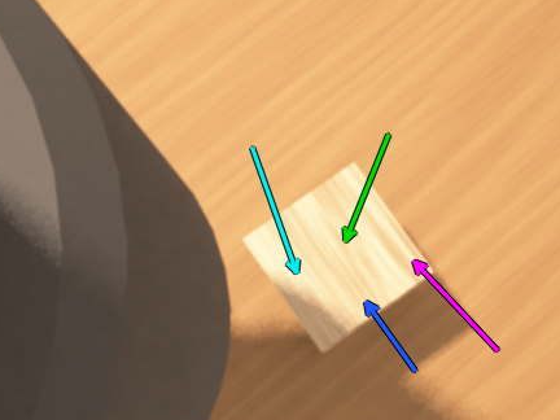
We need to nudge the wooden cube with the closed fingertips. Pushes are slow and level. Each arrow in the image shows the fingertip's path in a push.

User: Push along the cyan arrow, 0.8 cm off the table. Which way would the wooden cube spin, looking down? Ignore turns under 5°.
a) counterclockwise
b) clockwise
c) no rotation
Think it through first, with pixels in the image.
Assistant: The push goes from (252, 148) to (296, 271).
In the image, it goes mostly down.
The center of mass is at (337, 265).
The push's line passes left of the center of mass.
Pushing down, left of the center of mass, turns it counterclockwise.
Answer: a
